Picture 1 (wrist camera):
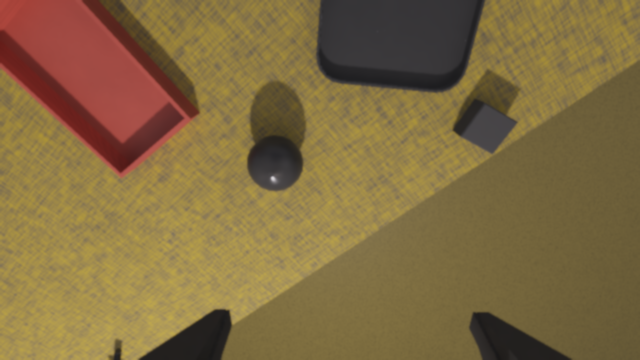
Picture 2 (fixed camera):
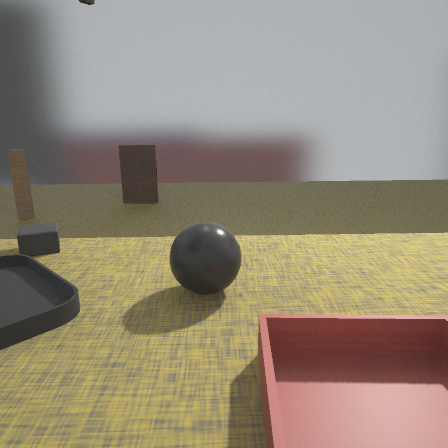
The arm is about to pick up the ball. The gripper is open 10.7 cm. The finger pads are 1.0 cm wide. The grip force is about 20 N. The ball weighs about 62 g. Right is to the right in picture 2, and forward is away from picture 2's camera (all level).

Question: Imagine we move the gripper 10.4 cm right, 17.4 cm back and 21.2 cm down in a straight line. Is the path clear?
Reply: Yes.
